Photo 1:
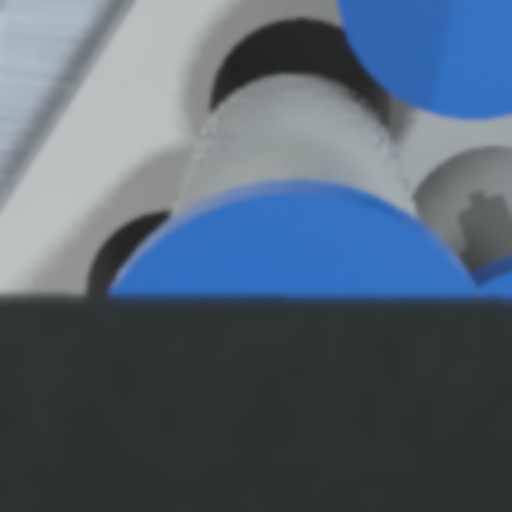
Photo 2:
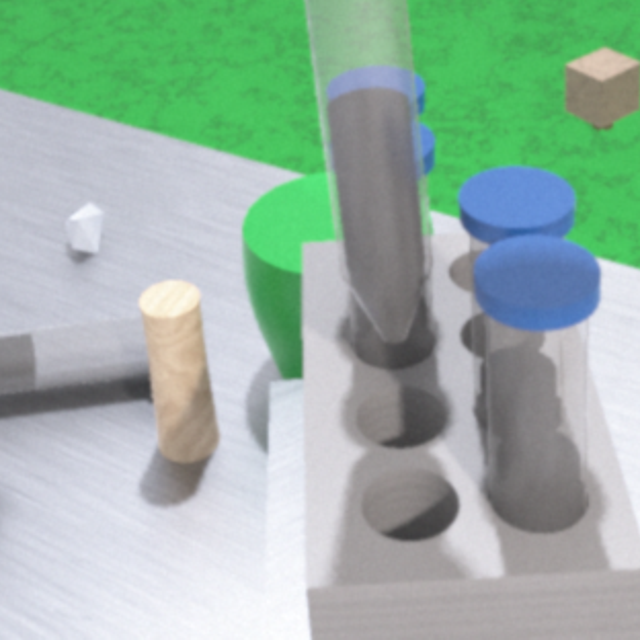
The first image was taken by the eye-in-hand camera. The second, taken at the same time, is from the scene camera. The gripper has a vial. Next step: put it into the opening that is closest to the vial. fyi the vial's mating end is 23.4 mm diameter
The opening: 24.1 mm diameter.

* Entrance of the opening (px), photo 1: [300, 108]
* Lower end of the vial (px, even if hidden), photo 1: [294, 153]
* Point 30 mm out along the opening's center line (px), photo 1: [301, 157]
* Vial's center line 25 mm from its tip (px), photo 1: [294, 184]
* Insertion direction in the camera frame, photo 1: [0.02, -0.27, 0.96]
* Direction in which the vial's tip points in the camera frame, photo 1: [0.02, -0.19, 0.98]
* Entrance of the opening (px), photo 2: [401, 416]
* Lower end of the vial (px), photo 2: [394, 336]
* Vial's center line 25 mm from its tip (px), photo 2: [384, 252]
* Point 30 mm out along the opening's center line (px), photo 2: [395, 324]
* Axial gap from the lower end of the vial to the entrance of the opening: 26.5 mm
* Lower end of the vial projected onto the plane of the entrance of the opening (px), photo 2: [399, 418]
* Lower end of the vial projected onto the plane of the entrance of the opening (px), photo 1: [294, 109]
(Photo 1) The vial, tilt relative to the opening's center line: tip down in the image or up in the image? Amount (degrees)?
5° down
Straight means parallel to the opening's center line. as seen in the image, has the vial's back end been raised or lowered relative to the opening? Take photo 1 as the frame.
it's been raised.
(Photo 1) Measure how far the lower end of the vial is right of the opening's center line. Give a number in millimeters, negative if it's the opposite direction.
-0.8
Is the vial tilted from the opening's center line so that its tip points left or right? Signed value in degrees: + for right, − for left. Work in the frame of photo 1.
0
